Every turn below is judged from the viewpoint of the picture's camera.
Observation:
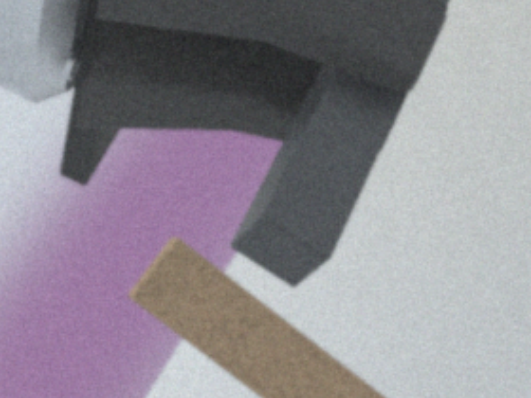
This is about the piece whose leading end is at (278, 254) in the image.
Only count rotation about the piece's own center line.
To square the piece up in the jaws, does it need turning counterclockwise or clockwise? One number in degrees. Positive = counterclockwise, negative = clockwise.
13
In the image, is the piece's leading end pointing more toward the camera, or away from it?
Toward
